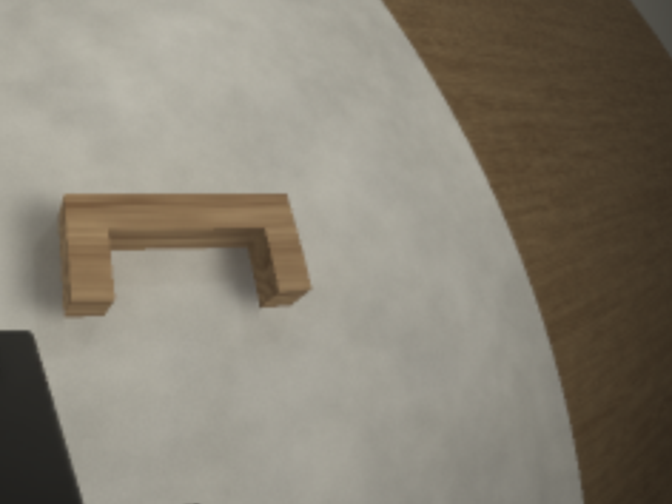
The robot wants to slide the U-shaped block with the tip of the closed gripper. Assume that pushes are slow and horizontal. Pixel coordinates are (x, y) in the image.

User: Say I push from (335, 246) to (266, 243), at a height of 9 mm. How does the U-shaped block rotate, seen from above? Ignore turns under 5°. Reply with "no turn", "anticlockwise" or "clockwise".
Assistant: no turn
